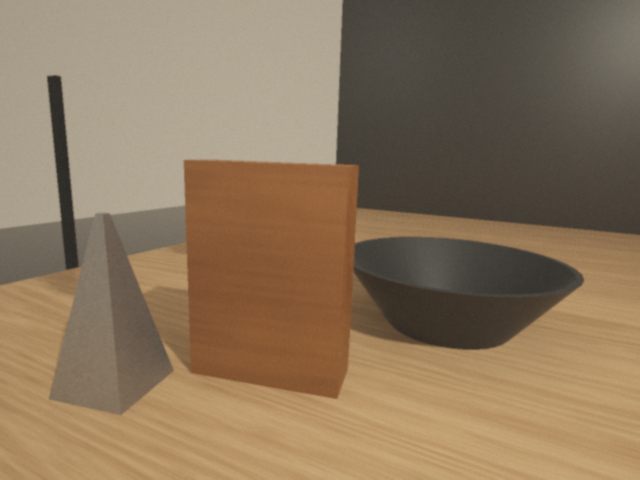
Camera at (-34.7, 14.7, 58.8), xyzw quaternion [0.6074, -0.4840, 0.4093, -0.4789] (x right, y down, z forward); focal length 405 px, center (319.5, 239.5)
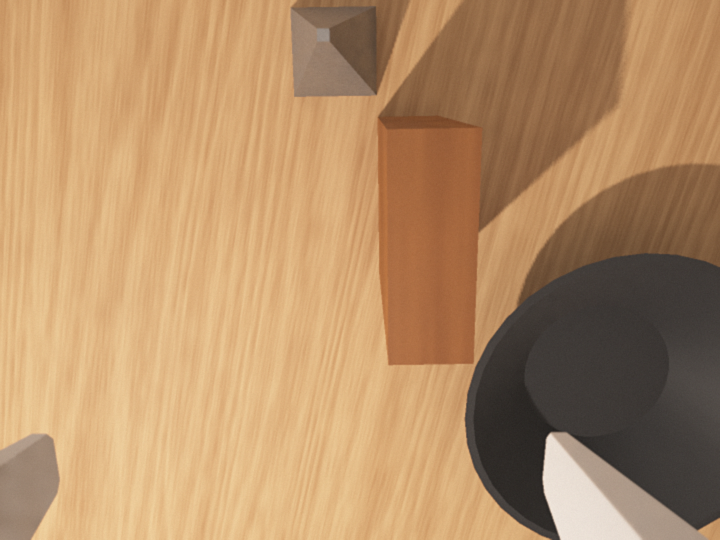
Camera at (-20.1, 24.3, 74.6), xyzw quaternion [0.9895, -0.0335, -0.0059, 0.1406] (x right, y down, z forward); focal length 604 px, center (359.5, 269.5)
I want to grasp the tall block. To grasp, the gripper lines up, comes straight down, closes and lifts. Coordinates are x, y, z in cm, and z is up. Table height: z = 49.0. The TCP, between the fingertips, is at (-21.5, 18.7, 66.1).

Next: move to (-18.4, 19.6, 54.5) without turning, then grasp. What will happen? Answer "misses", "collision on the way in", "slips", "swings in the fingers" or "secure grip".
secure grip

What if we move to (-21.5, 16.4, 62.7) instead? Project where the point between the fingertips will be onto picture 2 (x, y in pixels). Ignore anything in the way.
(324, 460)

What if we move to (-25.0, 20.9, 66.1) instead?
(56, 345)
